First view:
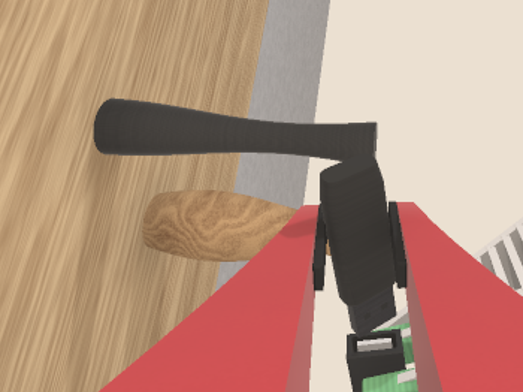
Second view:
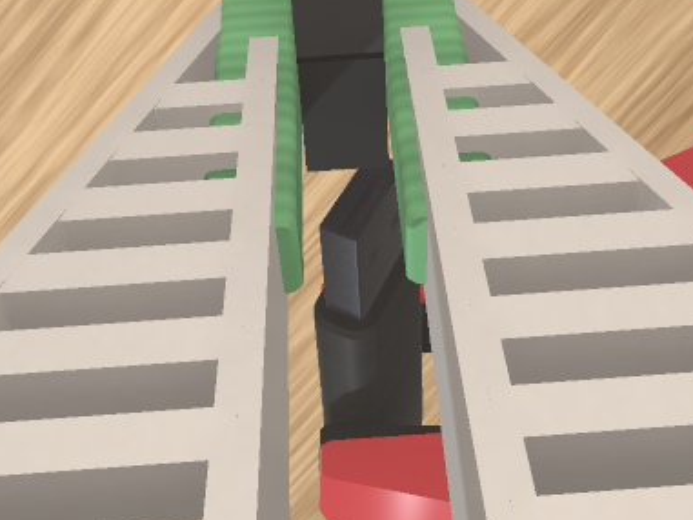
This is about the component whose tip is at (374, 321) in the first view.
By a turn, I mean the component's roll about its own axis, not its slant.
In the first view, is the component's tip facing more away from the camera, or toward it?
Away
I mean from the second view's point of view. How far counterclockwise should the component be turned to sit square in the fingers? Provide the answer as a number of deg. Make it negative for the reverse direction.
29
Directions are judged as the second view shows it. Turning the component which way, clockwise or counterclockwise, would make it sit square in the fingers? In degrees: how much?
29 degrees counterclockwise
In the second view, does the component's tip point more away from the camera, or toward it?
Toward
